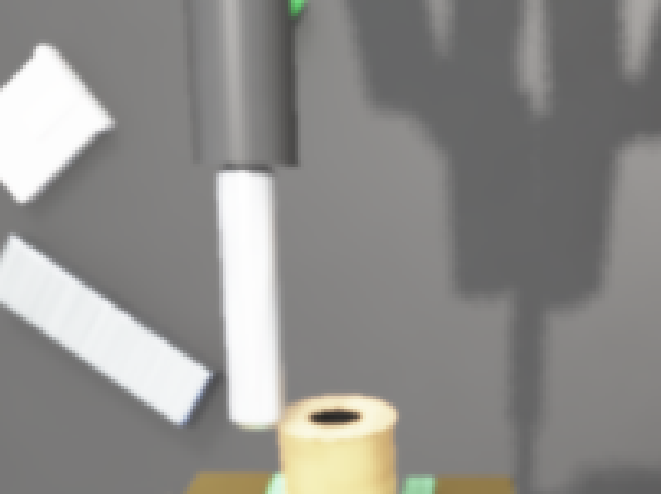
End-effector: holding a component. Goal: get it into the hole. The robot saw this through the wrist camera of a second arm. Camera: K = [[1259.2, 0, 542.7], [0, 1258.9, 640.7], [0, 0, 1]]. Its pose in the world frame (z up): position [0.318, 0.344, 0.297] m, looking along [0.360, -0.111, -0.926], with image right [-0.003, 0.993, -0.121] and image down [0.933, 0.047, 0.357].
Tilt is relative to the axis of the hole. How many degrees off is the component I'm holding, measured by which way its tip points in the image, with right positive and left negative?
-3°
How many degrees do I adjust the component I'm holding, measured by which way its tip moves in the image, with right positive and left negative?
3°
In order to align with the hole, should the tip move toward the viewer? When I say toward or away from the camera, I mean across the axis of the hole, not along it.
no
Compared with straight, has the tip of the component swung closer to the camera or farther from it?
closer
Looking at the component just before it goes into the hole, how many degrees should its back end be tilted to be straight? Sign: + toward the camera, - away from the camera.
+9°
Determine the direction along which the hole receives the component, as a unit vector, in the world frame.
[0.99, -0.02, -0.15]
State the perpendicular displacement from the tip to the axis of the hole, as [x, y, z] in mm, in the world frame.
[-0.4, 4.9, -3.3]
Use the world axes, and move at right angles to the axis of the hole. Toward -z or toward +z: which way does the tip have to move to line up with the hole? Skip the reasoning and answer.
-z
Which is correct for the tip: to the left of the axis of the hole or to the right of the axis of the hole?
left
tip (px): [258, 424]
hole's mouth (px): [335, 417]
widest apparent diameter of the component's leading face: 38 px
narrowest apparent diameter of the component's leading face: 7 px
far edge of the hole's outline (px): [333, 408]
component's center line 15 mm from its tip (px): [248, 210]
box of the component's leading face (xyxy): [239, 421, 277, 428]
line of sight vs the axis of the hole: 70°
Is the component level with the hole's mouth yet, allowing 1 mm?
yes
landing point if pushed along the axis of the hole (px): [259, 429]
